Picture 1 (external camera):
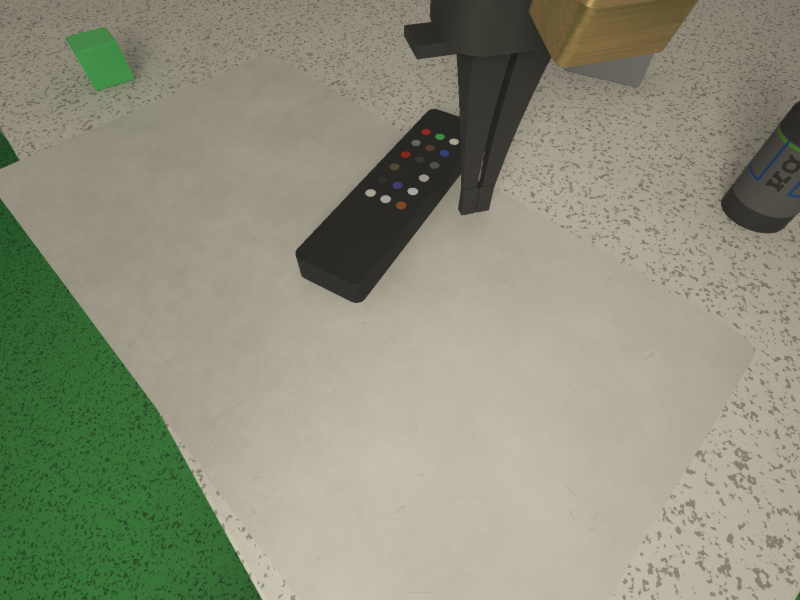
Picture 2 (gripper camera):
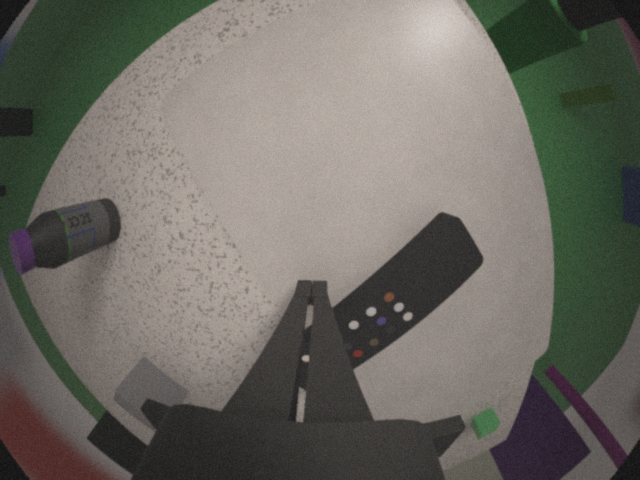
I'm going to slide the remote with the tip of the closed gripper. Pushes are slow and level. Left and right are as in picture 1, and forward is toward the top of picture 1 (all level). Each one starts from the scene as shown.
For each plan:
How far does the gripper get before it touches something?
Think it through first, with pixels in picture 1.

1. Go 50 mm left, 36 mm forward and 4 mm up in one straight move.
Path of the gripper's tip: (473, 209) to (402, 171)
Height above the table: 5 mm to 9 mm
After 18 mm, a finger hits the remote at (438, 184).
Answer: About 18 mm

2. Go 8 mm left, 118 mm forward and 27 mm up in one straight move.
Path of the gripper's tip: (473, 209) to (455, 81)
Height above the table: 5 mm to 33 mm
After 31 mm, a finger hits the remote at (454, 164).
Answer: About 31 mm

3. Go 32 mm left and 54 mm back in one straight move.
Path of the gripper's tip: (473, 209) to (430, 268)
Height above the table: 5 mm to 5 mm
Nothing is in the way.
Answer: All the way

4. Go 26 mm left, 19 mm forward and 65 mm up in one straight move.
Path of the gripper's tip: (473, 209) to (443, 110)
Height above the table: 5 mm to 70 mm
Nothing is in the way.
Answer: All the way

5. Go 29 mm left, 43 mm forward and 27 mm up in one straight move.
Path of the gripper's tip: (473, 209) to (432, 139)
Height above the table: 5 mm to 32 mm
After 22 mm, a finger hits the remote at (443, 177).
Answer: About 22 mm
